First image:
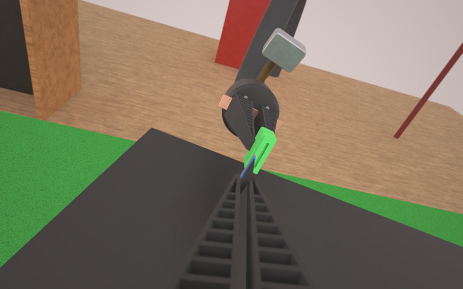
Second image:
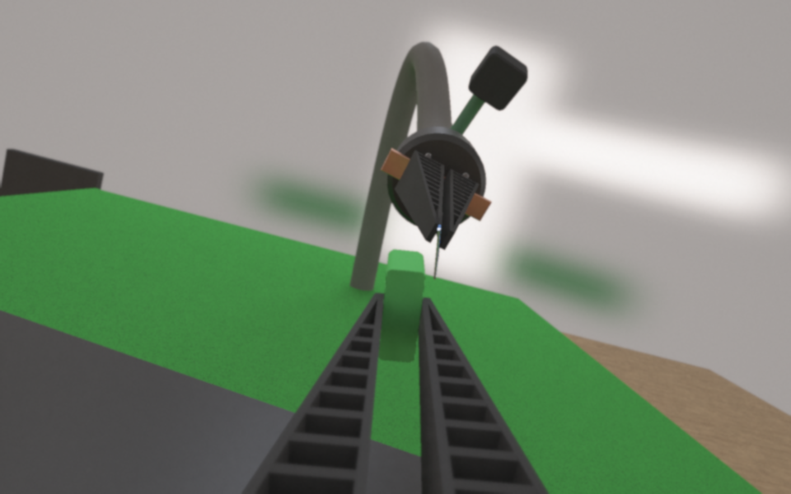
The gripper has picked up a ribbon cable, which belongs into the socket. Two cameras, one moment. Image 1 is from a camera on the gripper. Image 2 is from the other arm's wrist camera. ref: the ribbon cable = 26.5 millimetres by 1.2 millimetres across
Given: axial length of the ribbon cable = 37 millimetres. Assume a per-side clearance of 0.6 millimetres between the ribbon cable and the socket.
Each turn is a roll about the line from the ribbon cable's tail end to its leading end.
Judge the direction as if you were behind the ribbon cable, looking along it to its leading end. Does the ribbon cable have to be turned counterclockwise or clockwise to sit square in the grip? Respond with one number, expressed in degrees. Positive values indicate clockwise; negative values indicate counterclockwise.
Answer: -24

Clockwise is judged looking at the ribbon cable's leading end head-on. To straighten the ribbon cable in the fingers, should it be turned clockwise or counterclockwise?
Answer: clockwise

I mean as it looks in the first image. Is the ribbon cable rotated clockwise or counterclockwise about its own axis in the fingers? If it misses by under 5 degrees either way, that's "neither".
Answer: clockwise

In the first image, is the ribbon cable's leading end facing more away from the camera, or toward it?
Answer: away

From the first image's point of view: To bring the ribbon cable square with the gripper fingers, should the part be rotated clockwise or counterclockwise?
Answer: counterclockwise
